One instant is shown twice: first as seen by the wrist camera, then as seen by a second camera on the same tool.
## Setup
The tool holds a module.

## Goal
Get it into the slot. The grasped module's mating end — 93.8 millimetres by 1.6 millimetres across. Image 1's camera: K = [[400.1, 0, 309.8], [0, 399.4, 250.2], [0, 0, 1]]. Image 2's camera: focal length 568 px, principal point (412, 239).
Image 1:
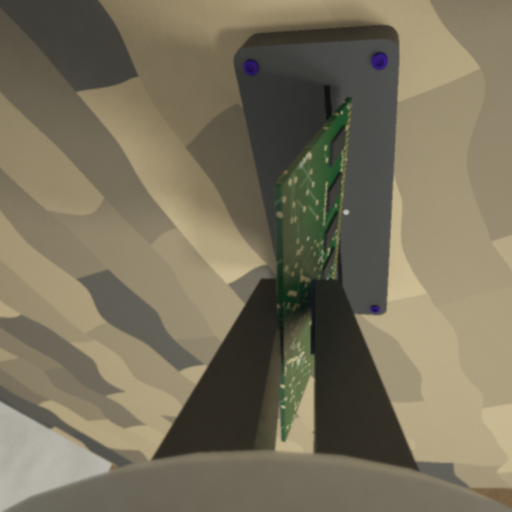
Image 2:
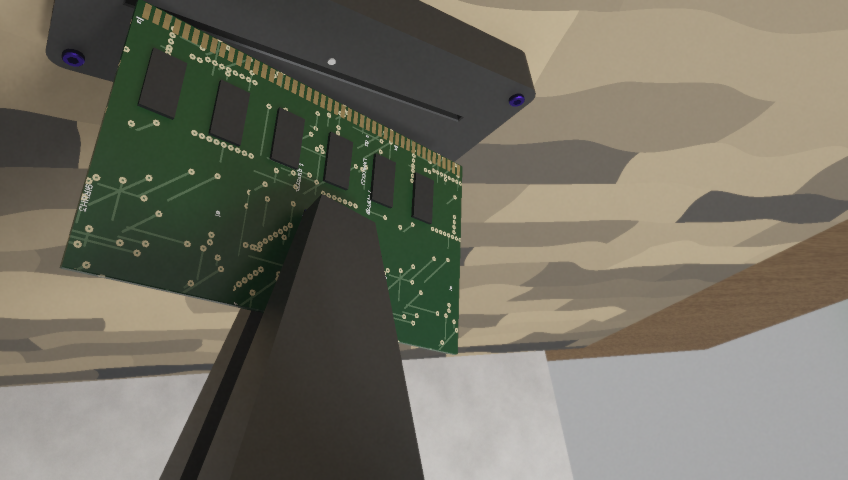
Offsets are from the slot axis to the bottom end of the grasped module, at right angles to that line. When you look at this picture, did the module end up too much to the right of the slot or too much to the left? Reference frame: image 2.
right
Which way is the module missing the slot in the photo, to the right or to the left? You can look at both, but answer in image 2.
It's missing it to the right.
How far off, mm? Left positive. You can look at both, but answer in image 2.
-1.4 mm
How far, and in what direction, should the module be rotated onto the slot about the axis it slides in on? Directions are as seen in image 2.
6 degrees counterclockwise
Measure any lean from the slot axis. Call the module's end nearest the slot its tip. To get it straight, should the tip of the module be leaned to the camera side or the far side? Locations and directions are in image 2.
Lean it 4° to the far side.
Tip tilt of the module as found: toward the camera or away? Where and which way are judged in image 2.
As found, the tip is tilted 4° toward the camera.
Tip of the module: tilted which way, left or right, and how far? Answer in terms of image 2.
10° to the right
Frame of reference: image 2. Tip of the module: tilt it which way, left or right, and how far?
10° to the left
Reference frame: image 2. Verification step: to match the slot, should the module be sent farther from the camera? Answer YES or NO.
YES
